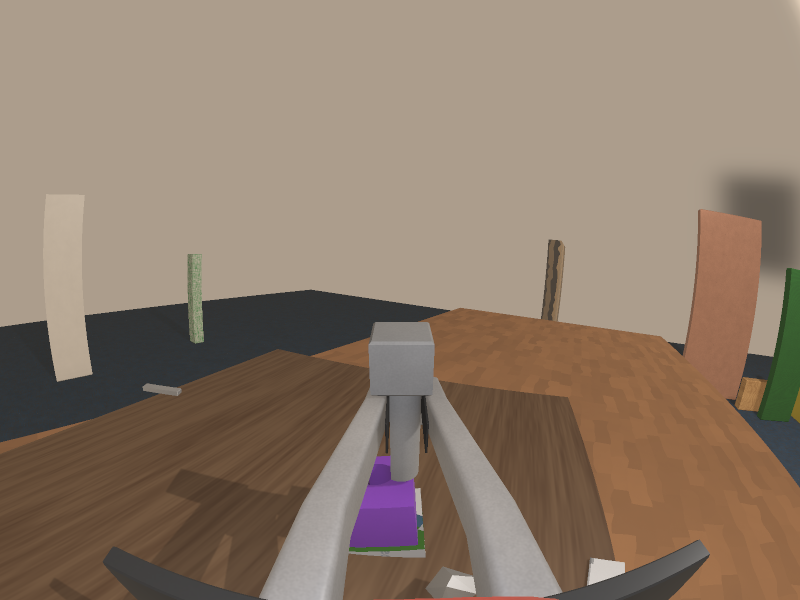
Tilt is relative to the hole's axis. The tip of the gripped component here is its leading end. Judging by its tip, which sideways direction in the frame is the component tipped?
Left

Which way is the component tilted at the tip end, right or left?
Left

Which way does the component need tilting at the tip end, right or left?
Right

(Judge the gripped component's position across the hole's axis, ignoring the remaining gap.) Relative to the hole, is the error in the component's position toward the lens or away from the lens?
Toward the lens

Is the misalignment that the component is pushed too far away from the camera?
No

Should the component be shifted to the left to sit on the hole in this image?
Yes

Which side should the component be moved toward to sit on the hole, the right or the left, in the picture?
left

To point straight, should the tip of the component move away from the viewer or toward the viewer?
toward
